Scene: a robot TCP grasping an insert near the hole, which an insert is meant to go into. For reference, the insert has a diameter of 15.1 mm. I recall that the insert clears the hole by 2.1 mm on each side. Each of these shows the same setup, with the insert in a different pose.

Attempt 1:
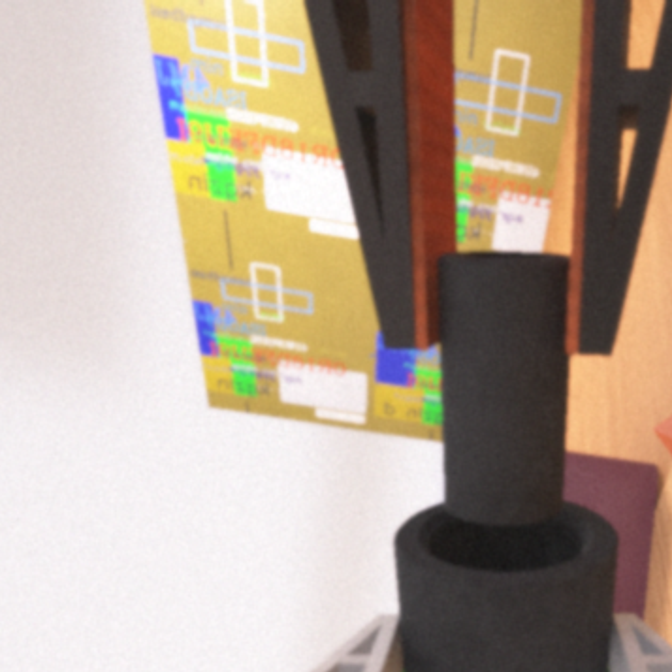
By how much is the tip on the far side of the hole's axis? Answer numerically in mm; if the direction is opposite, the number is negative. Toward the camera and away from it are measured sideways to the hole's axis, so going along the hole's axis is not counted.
4

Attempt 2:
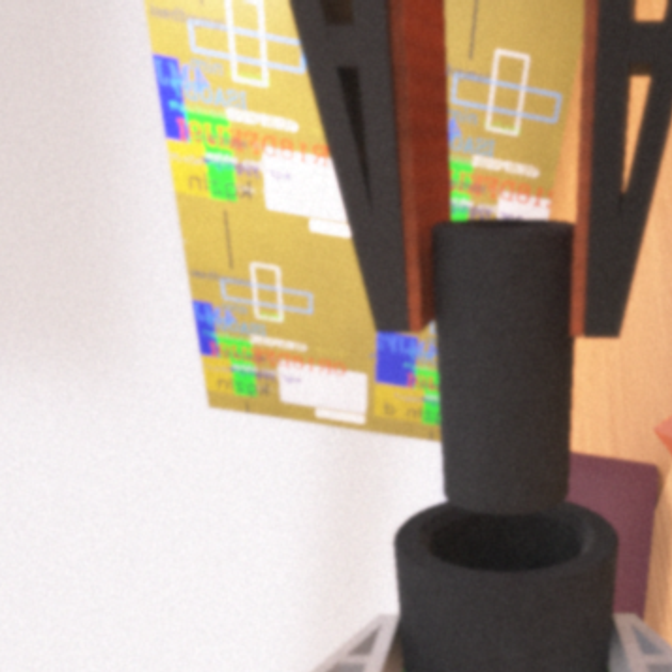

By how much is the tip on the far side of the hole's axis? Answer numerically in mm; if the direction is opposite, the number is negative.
0

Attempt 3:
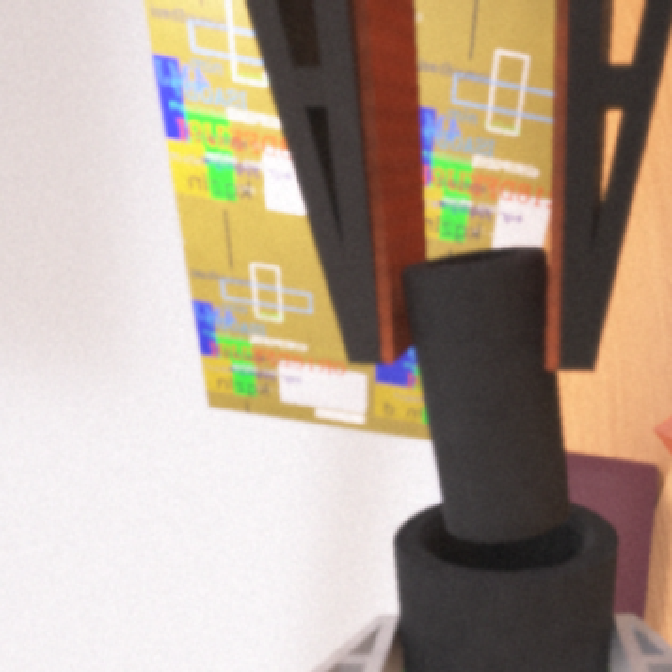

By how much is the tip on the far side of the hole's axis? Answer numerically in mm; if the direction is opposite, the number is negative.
-1

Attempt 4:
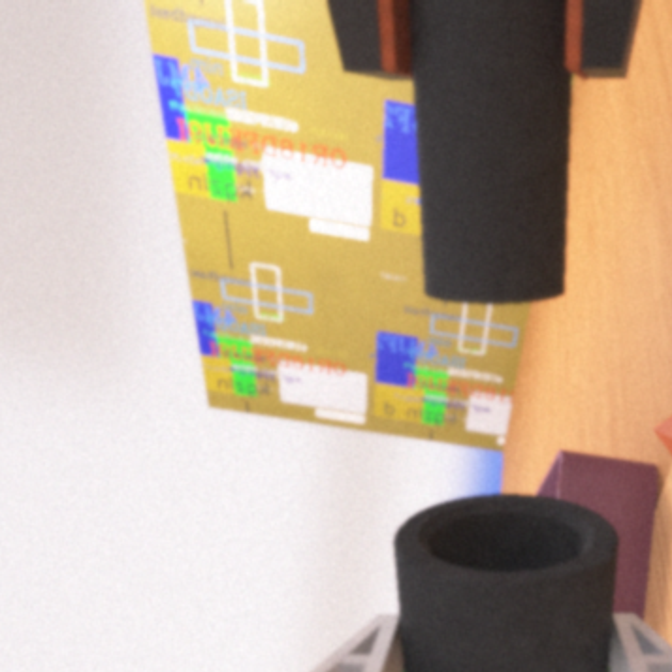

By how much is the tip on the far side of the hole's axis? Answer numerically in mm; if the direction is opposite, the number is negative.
2

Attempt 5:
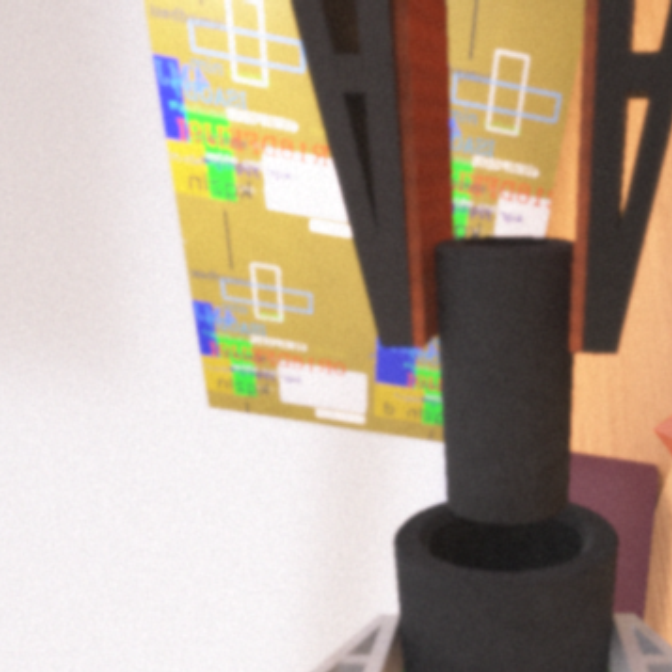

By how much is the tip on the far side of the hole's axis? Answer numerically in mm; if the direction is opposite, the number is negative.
2
